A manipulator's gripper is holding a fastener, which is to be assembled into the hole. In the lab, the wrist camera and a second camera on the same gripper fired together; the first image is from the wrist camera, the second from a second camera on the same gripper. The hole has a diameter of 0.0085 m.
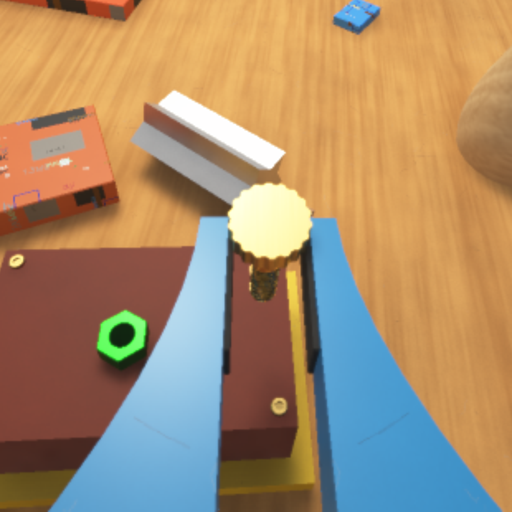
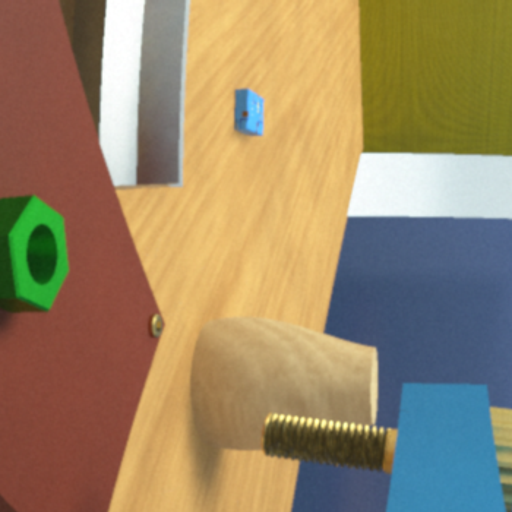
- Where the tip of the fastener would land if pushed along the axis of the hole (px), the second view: (136, 428)
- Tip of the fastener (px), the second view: (268, 434)
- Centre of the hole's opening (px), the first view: (122, 334)
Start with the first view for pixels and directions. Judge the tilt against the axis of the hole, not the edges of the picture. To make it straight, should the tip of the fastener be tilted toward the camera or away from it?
The tip should be tilted 7° toward the camera.
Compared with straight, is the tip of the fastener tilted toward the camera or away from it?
The tip is tilted 7° away from the camera.
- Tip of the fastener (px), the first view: (262, 289)
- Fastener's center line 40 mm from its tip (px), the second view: (494, 464)
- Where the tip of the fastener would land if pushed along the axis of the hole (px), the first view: (259, 328)
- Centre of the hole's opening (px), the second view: (42, 254)
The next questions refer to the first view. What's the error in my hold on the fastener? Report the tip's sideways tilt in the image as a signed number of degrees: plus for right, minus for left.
2°
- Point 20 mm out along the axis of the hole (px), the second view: (169, 249)
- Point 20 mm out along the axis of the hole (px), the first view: (112, 304)
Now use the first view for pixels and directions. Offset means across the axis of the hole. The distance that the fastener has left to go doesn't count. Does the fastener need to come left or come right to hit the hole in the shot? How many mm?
Left, 43.2 mm
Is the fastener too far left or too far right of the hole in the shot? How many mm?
Right, 43.2 mm
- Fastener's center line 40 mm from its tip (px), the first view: (269, 226)
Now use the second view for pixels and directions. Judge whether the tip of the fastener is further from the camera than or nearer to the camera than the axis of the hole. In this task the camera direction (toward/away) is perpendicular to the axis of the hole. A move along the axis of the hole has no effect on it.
Further
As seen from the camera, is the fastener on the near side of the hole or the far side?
far
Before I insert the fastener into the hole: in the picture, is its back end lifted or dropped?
Dropped
